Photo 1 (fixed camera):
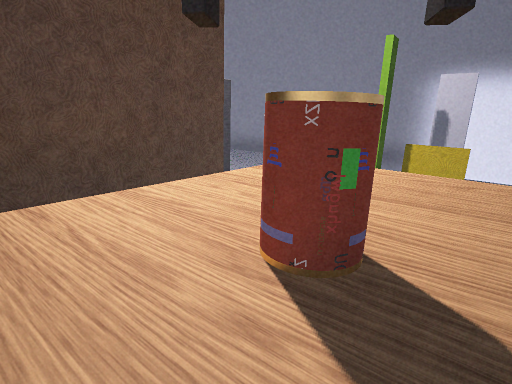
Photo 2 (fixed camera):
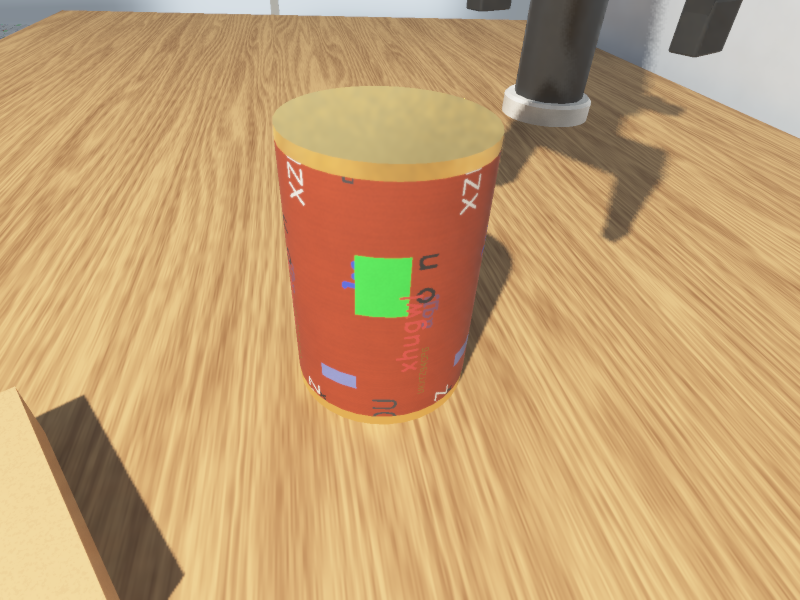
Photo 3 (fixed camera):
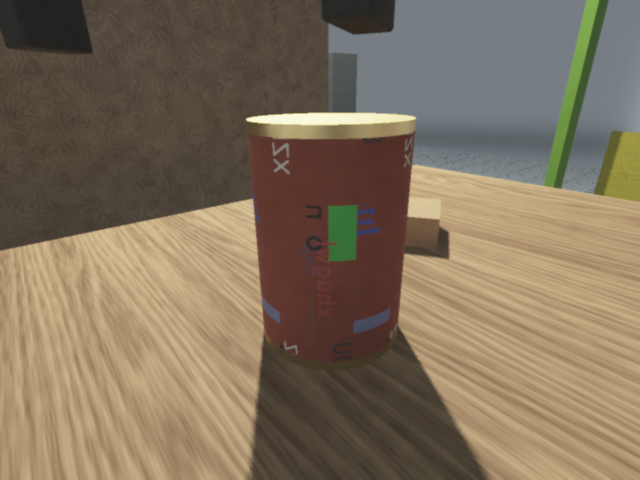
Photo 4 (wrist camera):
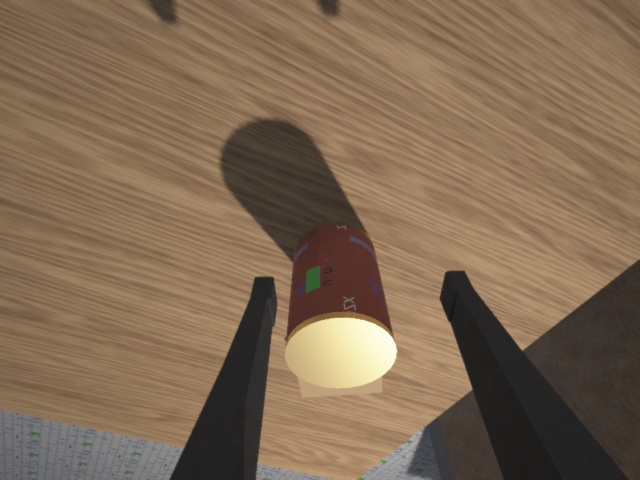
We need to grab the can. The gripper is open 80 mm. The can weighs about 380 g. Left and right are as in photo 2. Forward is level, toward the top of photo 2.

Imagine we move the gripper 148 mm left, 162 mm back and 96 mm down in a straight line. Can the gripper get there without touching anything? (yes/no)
no
